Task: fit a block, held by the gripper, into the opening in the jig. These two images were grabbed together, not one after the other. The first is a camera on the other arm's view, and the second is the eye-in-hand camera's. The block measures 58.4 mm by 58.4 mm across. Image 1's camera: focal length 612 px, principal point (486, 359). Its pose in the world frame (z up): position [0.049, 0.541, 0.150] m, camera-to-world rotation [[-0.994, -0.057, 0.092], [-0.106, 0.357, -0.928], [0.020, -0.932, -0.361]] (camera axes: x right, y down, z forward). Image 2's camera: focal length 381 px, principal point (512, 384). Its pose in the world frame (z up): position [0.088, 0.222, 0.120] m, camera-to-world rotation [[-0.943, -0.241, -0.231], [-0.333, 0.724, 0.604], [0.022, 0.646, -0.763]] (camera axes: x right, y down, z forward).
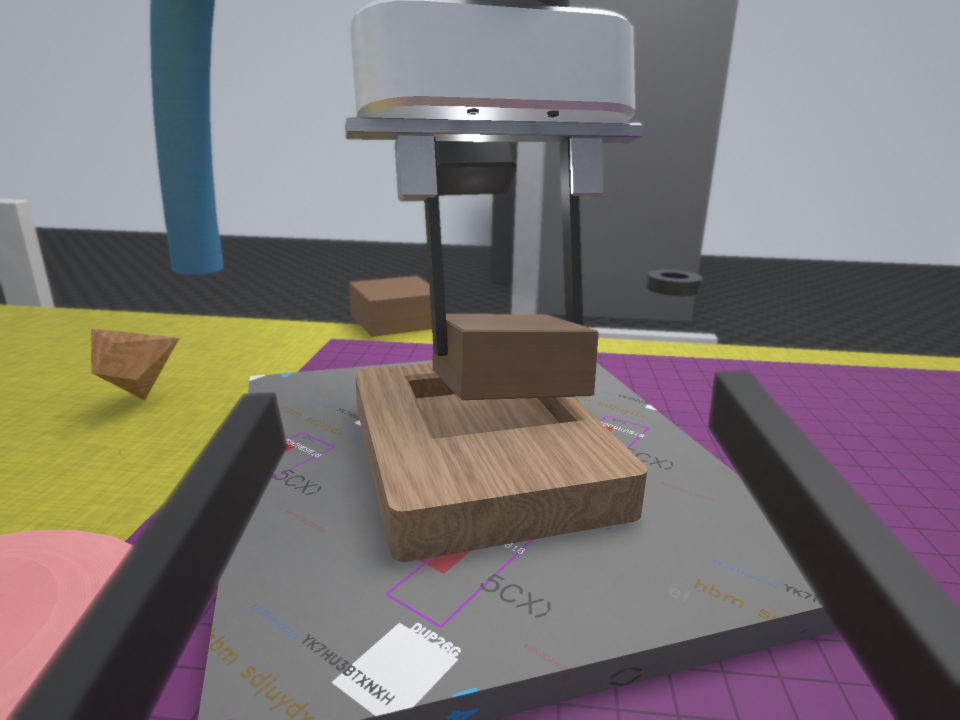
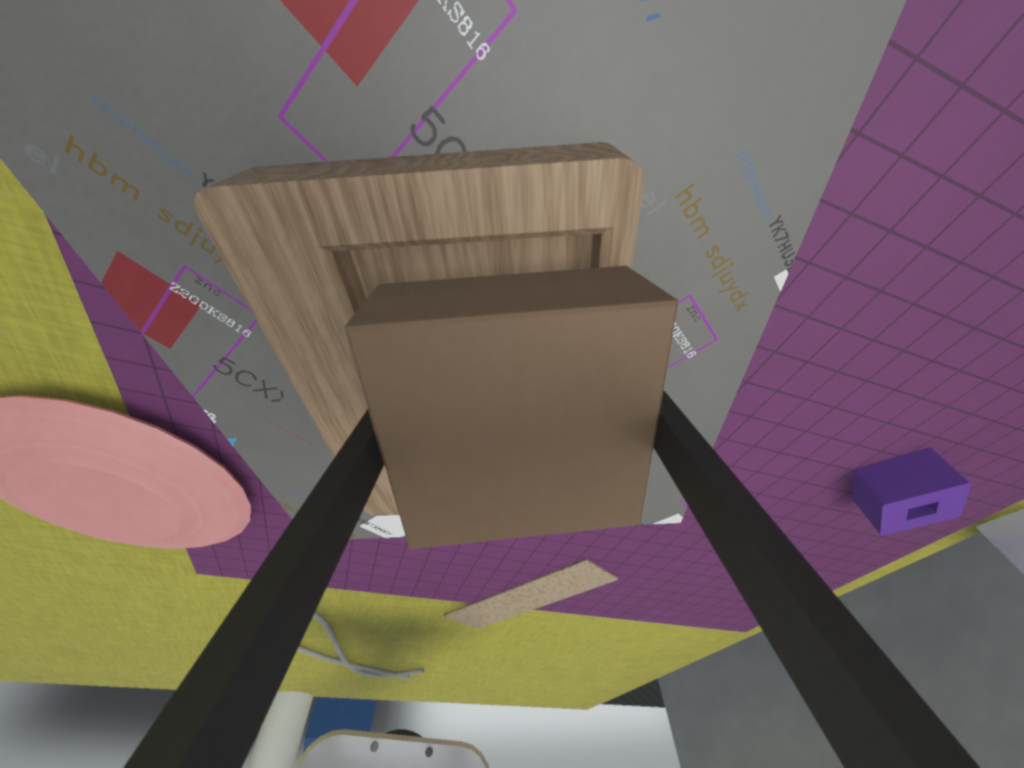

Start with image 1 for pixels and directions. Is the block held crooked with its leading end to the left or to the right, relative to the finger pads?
left
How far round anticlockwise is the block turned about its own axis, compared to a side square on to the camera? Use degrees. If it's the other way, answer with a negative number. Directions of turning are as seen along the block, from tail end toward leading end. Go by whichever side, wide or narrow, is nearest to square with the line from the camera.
19
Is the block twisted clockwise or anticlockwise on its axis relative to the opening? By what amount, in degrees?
clockwise, 1 degree
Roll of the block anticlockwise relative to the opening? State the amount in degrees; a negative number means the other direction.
-1
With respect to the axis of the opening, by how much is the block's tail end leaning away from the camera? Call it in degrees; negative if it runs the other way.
11
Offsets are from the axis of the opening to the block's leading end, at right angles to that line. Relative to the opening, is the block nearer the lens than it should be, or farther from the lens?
Nearer
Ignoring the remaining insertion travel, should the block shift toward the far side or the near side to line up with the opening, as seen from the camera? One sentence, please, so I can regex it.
It should shift toward the far side.
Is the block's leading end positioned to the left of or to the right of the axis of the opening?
right
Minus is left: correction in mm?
-9.0 mm
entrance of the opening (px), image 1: (487, 396)
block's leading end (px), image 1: (507, 383)
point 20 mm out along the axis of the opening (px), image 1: (488, 355)
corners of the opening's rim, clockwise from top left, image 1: (407, 376), (528, 365), (579, 418), (435, 436)
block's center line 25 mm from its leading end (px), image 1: (510, 329)
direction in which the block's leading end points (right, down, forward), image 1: [-0.04, 0.98, 0.18]
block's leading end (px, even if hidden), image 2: (510, 380)
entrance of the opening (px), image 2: (480, 357)
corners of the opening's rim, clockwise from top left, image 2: (328, 254), (603, 236), (585, 427), (397, 438)
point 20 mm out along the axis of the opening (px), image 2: (477, 405)
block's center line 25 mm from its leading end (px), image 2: (520, 436)
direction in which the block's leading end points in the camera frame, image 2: [-0.08, -0.50, 0.86]
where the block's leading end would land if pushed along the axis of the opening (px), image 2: (510, 365)
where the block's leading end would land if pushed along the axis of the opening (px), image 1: (507, 397)
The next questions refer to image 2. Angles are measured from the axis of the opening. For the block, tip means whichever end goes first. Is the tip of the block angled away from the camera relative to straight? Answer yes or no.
yes
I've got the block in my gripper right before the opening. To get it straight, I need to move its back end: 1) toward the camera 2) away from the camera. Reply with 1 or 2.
2
